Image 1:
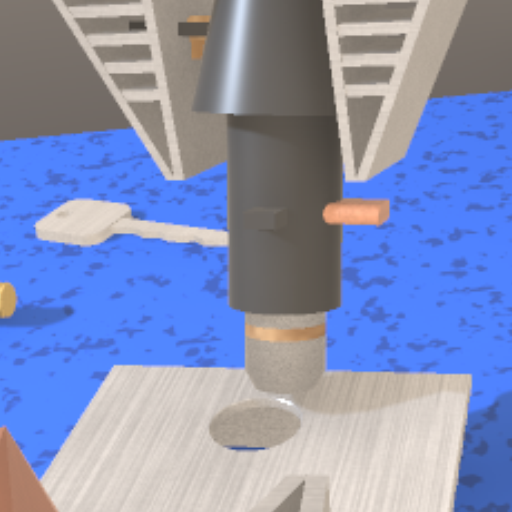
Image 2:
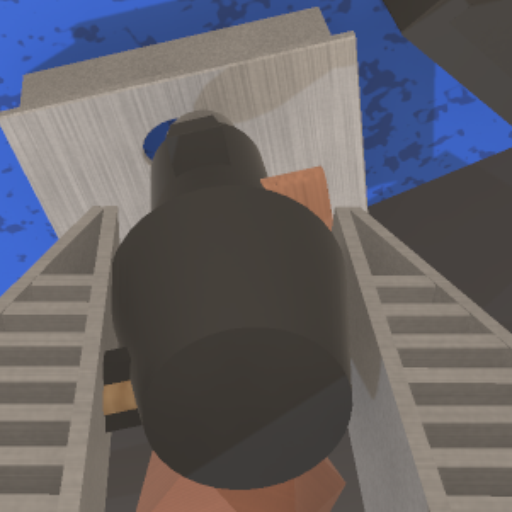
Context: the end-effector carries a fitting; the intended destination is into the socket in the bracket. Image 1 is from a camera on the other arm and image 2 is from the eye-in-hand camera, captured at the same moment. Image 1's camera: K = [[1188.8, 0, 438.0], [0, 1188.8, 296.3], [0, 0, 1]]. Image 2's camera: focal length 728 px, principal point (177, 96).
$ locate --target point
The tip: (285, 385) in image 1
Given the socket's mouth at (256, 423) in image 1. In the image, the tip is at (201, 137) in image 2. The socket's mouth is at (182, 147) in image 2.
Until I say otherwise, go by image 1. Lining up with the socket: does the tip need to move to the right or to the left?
left

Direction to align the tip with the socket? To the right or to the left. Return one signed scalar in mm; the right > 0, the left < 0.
-6

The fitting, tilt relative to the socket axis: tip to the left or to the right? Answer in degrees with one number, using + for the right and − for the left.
-7

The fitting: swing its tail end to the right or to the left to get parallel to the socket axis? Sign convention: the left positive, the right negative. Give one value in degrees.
7

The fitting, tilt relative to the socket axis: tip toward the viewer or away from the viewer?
toward

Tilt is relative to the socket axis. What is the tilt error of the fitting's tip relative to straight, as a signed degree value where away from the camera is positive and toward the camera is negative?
-17°

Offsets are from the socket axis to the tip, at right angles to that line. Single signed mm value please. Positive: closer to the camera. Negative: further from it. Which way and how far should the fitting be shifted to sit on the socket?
4

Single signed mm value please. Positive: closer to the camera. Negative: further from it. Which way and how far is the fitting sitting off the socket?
-4
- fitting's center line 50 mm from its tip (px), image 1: (284, 89)
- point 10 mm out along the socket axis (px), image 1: (249, 373)
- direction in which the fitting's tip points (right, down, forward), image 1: [-0.02, 0.98, 0.19]
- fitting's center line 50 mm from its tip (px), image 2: (230, 310)
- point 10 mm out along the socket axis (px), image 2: (187, 185)
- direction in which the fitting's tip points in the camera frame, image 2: [-0.04, -0.37, 0.93]
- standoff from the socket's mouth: 4 mm
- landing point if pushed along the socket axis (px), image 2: (198, 122)
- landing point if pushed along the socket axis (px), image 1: (288, 405)

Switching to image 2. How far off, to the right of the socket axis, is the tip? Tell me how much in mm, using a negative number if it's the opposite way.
4

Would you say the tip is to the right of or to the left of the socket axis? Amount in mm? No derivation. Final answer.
right, 4 mm
